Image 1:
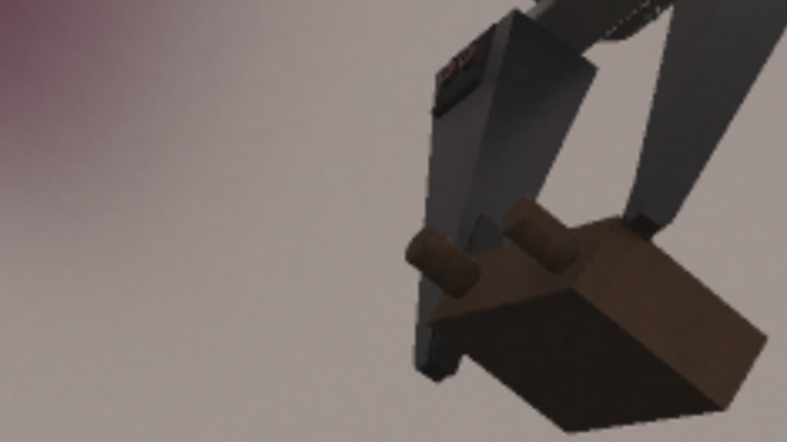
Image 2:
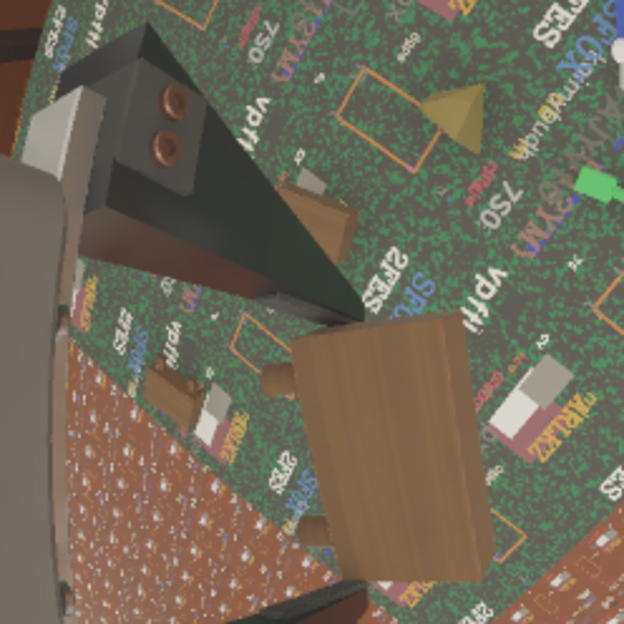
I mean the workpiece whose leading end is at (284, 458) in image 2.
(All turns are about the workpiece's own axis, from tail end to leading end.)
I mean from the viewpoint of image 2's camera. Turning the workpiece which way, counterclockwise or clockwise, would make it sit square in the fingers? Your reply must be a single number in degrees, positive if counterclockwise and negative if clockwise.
-19
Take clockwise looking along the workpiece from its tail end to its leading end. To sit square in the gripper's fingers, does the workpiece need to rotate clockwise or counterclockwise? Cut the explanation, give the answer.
clockwise
